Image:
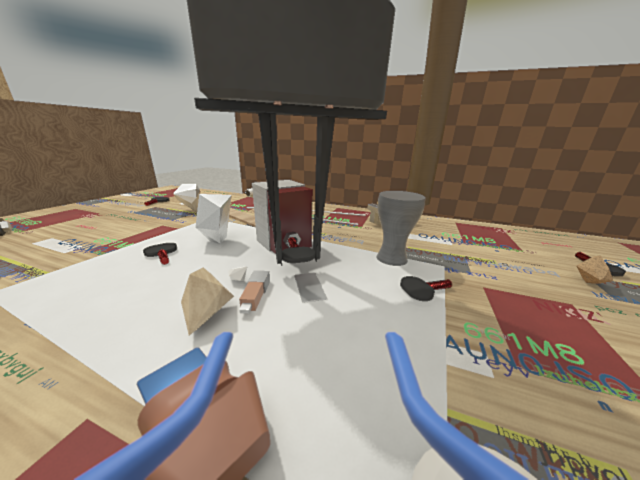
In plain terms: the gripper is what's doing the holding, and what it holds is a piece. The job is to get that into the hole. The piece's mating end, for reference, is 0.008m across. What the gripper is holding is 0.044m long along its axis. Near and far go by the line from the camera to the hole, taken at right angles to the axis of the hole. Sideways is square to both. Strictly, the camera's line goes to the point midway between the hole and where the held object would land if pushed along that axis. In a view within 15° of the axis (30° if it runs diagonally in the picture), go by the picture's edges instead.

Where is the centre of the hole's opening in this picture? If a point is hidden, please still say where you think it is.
[293, 241]
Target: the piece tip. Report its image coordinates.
[291, 240]
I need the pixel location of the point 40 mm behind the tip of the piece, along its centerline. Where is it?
[299, 258]
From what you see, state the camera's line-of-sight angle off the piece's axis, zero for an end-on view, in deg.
26°
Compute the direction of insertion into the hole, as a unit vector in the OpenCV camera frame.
[-0.58, -0.33, 0.74]
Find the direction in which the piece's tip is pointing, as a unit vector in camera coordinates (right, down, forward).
[-0.29, -0.40, 0.87]
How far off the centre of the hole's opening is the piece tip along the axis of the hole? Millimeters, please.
2.5 mm
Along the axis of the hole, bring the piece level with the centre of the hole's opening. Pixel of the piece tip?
[290, 239]
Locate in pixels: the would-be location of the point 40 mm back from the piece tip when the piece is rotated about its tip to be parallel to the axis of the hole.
[313, 255]
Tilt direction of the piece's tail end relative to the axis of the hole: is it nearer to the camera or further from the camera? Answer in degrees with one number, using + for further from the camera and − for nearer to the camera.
-13
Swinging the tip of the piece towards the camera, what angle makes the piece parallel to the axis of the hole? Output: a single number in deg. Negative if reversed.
13
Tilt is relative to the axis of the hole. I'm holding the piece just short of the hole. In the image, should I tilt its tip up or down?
Down
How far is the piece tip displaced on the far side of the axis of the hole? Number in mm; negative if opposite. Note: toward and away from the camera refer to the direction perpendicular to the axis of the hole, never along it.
-5.1
